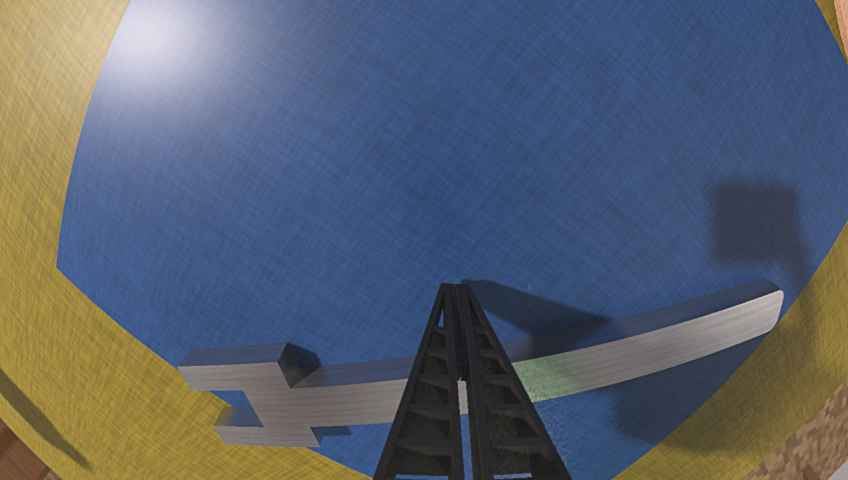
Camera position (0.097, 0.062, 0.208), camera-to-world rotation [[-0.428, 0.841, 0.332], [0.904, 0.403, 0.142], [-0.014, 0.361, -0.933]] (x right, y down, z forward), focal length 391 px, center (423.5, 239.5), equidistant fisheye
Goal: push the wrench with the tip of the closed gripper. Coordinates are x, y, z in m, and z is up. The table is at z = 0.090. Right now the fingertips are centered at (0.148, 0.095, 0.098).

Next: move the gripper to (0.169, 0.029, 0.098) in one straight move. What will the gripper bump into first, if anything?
Nothing

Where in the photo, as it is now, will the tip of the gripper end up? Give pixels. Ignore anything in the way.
(248, 261)

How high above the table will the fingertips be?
0.008 m
